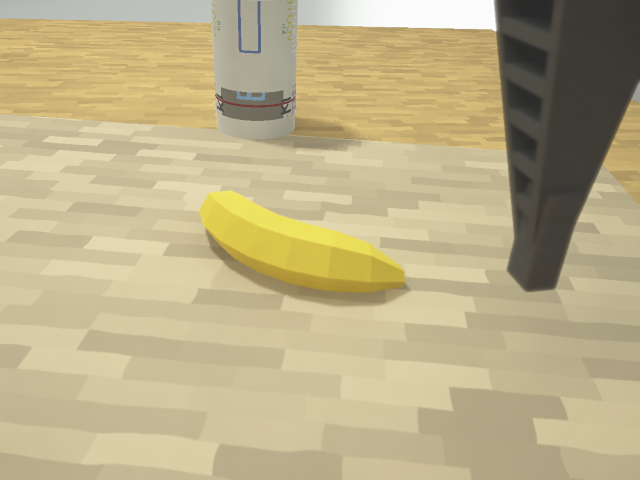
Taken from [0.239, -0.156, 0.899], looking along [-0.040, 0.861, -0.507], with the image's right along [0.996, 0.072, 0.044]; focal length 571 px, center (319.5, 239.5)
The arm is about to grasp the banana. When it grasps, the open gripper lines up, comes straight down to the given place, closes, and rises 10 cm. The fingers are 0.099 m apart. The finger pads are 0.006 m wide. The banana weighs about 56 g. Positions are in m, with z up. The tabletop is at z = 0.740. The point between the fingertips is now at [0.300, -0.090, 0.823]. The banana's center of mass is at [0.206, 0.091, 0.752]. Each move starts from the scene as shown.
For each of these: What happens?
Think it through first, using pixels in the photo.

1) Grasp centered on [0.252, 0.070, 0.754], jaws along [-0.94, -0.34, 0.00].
Open fingertips: [265, 278] and [464, 254]
Their height above the table: 0.014 m
Way in: clear.
The fingers overlap it by 0.010 m from their tips.
They only catch its edge, so the first finger pushes it aside.
Answer: A finger catches its edge, and pushes it aside.

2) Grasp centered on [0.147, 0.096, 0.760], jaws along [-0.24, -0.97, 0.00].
Open fingertips: [102, 260] and [209, 175]
Their height above the table: 0.020 m
Way in: clear.
Between the pads: nothing. They close 0.008 m to the side of it.
Answer: The fingers miss it, and close on air.
